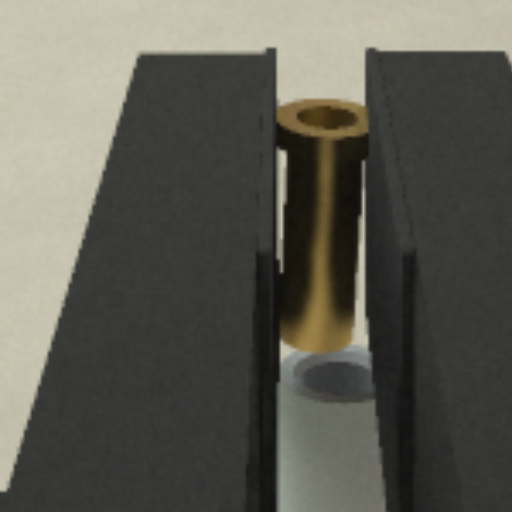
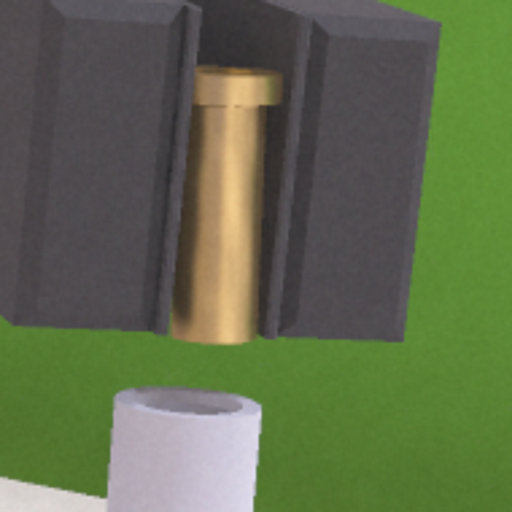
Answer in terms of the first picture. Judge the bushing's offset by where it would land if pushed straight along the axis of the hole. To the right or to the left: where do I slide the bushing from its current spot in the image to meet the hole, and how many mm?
To the right, 2.0 mm
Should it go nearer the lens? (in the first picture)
No
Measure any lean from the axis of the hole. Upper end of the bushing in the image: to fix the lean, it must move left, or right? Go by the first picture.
left
